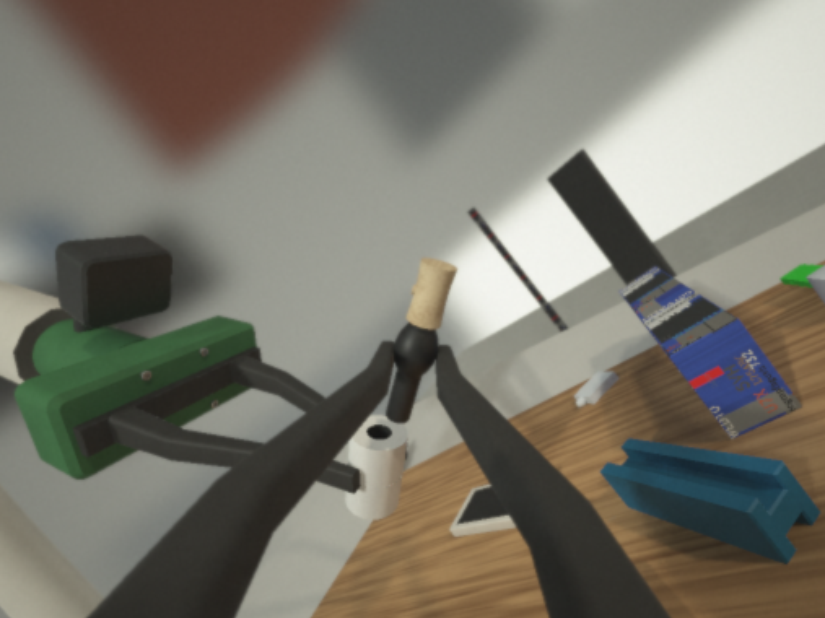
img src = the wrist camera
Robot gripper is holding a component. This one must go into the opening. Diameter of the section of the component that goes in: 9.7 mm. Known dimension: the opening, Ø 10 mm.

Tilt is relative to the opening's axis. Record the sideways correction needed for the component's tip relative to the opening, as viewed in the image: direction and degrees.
Right, 7°
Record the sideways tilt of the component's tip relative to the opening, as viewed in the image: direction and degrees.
Left, 7°
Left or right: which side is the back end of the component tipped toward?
Right
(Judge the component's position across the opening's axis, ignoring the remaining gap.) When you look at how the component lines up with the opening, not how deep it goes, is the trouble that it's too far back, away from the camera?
No
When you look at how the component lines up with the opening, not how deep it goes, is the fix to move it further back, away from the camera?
Yes
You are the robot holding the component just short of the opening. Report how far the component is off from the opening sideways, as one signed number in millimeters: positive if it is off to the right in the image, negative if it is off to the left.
+7 mm
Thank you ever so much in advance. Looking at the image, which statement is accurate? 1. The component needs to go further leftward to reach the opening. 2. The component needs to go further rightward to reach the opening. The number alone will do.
1
